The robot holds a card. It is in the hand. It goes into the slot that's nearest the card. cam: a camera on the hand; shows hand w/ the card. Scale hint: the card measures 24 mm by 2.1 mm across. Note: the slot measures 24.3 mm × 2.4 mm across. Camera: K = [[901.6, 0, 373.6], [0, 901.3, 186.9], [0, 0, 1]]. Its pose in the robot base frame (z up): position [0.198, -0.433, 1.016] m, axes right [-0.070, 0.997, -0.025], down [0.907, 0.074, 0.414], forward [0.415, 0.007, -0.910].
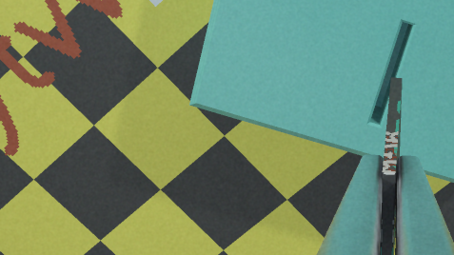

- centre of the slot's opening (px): (391, 75)
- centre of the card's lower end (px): (395, 132)
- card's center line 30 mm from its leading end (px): (387, 226)
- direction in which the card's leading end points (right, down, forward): [0.06, -0.57, 0.82]
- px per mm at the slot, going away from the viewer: 4.3
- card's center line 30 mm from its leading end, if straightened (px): (394, 197)
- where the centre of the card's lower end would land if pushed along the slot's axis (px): (395, 84)
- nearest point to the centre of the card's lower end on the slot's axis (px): (389, 121)

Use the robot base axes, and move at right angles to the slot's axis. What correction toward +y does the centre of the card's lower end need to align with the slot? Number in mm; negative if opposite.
-1.2

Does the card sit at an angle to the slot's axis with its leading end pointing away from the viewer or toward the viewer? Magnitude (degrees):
toward, 11°

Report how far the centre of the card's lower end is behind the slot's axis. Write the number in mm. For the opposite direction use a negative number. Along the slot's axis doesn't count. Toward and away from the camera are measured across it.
2.2

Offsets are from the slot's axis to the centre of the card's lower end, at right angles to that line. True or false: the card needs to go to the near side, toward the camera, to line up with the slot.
True

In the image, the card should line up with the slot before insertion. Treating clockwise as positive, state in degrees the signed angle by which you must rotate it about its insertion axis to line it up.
+16°

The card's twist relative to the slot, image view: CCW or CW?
CCW

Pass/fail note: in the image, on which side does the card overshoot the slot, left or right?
Right

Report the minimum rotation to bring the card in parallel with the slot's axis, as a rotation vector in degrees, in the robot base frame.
[-1, -11, 0]

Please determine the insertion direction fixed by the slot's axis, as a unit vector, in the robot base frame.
[0.00, 0.00, -1.00]

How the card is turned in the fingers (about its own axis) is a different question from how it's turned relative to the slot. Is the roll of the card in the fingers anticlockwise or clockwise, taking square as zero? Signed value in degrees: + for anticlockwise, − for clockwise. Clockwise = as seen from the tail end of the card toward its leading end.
0
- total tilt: 11°
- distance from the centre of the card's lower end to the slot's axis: 2.4 mm
